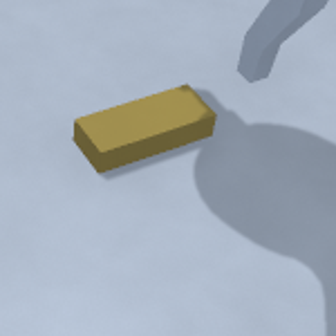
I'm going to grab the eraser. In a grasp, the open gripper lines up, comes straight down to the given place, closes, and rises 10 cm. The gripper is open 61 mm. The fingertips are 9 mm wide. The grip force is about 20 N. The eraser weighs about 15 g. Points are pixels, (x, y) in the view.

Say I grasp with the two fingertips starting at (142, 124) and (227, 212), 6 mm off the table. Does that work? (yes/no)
no
